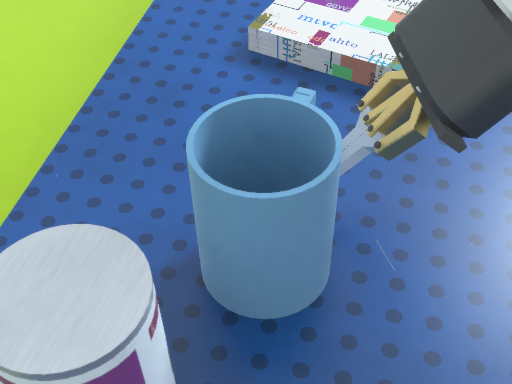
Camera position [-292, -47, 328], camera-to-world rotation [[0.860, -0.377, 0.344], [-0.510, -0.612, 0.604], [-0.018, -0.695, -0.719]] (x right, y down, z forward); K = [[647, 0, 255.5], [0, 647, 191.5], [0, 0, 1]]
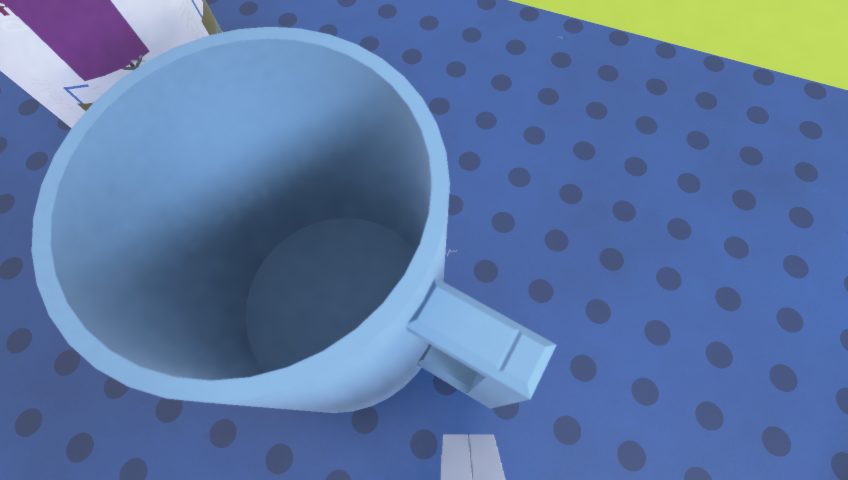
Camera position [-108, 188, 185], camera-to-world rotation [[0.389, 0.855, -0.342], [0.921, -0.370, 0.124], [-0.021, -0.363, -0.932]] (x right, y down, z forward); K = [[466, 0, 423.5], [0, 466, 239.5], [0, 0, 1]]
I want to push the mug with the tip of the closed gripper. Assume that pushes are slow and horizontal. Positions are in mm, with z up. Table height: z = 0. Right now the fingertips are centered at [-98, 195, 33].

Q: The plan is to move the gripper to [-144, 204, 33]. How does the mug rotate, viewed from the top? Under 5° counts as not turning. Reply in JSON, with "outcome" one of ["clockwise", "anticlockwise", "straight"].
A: {"outcome": "anticlockwise"}

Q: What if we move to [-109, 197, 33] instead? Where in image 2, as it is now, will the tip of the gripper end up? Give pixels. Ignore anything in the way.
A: [458, 408]
